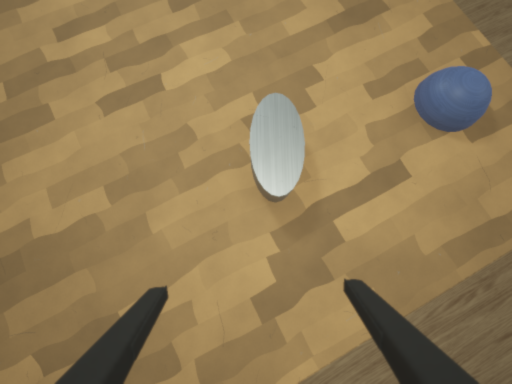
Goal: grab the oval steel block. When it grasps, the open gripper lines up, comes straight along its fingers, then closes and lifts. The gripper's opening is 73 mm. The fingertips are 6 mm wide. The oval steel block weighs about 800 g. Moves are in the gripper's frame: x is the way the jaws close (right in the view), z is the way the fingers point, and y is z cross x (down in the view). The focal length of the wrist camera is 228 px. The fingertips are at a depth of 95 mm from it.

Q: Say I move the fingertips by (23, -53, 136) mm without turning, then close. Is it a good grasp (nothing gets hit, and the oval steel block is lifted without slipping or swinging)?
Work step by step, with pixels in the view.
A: Open fingertips: (236, 147) and (313, 145)
Their height above the table: 6 mm
Way in: clear.
The fingers overlap it by 28 mm from their tips.
Width at the pads: 45 mm
Once gripped, the pads press on it head-on.
Weight: about 800 g
Center of mass: (275, 149)
The pads can hold that.
Answer: Yes.
